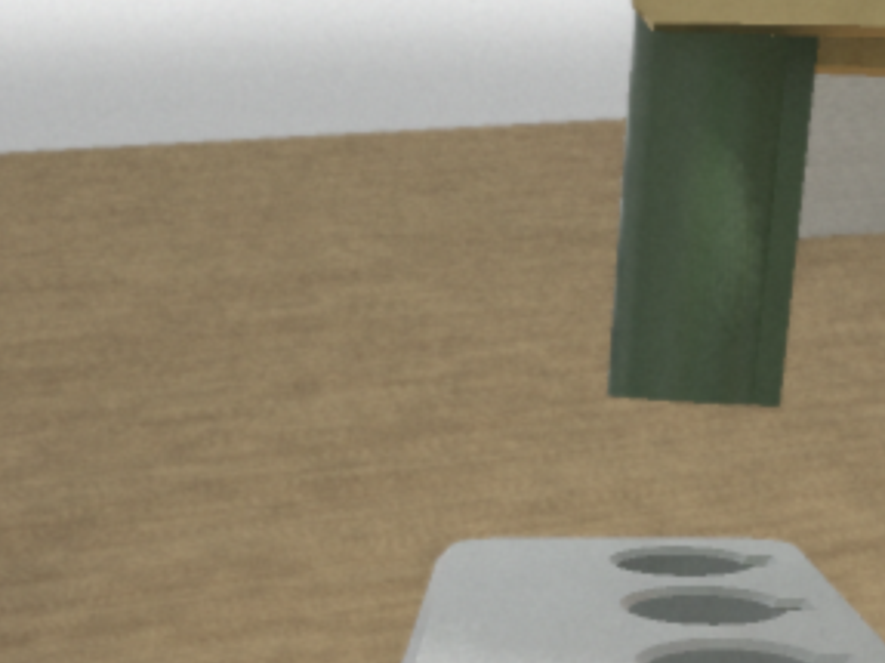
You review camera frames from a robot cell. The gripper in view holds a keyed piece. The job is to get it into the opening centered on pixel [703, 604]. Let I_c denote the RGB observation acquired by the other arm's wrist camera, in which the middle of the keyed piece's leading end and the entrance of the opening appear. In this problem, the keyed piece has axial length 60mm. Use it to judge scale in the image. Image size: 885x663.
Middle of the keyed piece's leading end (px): (680, 400)
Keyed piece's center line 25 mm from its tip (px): (705, 108)
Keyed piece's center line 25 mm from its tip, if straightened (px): (690, 105)
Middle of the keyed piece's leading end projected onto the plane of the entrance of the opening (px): (674, 587)
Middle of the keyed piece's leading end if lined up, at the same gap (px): (711, 407)
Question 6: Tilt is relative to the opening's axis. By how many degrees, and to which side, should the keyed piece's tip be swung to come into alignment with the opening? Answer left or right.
3 degrees, right
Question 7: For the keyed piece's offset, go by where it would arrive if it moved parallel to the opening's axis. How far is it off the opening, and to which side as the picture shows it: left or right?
2.8 mm to the left
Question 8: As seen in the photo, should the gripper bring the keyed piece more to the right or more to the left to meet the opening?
It should bring it more to the right.
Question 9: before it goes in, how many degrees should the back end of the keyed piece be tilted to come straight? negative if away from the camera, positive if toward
+4°
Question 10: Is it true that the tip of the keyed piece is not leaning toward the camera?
No
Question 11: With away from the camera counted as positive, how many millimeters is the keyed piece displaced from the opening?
6.5 mm
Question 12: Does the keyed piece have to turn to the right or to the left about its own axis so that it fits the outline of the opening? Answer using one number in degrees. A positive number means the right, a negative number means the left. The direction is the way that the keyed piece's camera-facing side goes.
7
